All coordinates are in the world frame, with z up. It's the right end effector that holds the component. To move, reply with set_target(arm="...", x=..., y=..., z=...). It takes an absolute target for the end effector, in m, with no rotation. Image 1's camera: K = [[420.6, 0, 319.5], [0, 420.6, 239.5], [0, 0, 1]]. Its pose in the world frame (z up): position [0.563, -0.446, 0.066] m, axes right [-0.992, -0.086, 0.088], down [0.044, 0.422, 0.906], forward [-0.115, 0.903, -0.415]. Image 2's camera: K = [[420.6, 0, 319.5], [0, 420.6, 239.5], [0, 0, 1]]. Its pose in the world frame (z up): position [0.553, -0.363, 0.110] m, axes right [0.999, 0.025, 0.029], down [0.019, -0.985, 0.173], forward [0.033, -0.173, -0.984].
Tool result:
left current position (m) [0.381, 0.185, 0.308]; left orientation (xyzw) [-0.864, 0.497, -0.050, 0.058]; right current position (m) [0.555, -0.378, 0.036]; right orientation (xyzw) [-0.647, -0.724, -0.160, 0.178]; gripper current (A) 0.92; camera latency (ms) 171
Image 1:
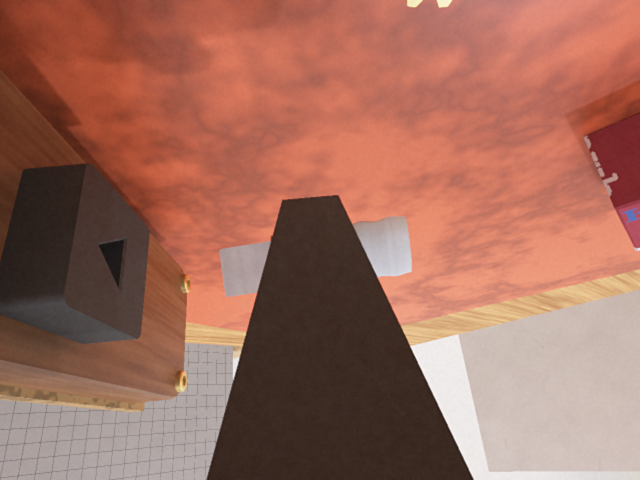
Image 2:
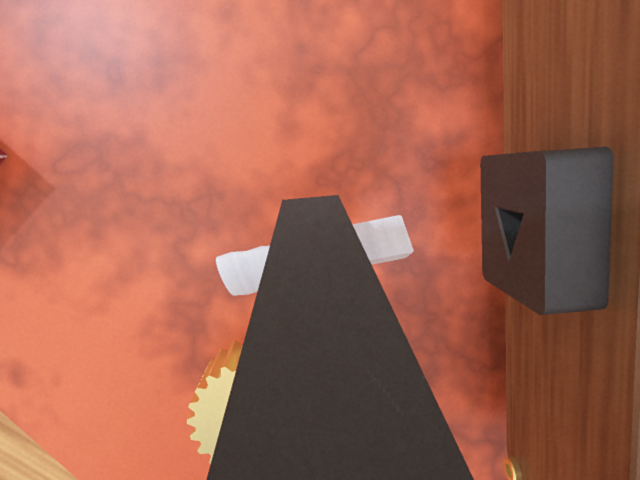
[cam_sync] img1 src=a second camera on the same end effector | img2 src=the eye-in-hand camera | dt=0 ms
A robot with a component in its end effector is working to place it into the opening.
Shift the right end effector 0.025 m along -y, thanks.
set_target(arm="right", x=0.555, y=-0.403, z=0.036)
